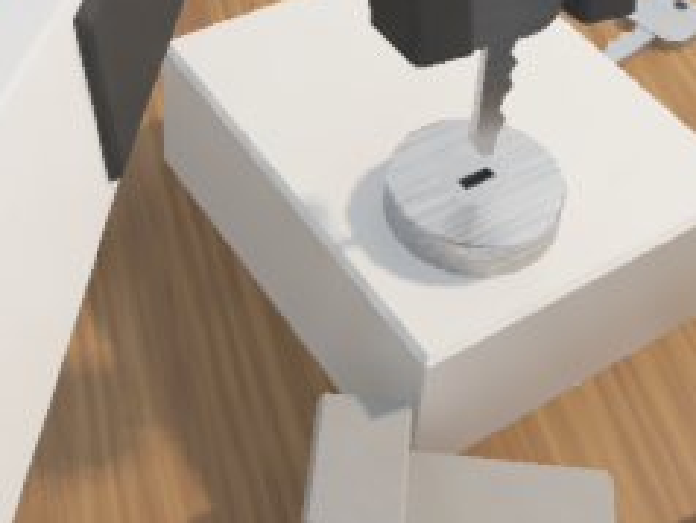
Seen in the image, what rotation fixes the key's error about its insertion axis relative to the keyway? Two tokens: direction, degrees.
anticlockwise 10
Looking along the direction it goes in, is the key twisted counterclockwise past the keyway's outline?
No.
